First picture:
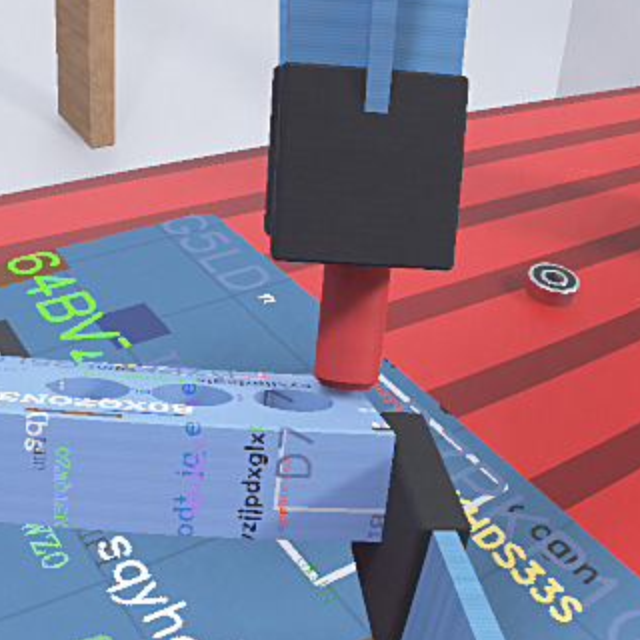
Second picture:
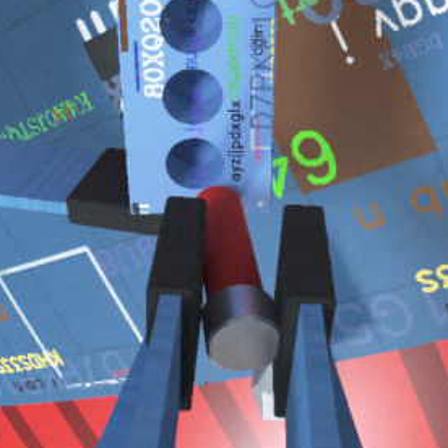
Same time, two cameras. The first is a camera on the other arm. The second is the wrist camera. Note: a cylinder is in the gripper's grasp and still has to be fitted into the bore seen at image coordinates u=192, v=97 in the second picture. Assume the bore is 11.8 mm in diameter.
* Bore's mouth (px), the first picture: x=191, y=394
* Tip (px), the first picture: x=344, y=386
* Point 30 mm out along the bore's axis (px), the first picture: x=206, y=185
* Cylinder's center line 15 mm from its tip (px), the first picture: x=355, y=287
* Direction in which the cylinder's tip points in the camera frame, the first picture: [-0.09, 1.00, 0.03]
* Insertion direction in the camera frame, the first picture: [-0.07, 0.99, 0.12]
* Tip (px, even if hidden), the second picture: x=216, y=202
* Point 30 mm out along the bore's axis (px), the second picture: x=188, y=174
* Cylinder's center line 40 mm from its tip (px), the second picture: x=243, y=337
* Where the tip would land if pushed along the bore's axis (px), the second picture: x=216, y=199
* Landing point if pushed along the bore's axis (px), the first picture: x=343, y=394
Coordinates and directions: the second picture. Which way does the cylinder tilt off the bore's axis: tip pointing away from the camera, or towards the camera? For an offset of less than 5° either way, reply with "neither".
neither
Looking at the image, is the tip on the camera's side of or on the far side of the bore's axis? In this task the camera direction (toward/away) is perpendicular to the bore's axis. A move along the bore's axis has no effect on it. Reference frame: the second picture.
Far side
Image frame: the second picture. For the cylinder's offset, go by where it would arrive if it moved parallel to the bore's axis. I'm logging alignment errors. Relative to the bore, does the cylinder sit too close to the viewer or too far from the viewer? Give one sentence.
It sits too far from the viewer.
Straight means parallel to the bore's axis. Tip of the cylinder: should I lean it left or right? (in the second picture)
Right.
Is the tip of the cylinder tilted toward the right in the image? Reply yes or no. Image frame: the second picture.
no
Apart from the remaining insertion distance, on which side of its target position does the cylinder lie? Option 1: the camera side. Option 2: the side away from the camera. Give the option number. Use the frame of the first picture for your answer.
2
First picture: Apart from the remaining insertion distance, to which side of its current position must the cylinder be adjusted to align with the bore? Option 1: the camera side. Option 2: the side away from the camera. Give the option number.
1
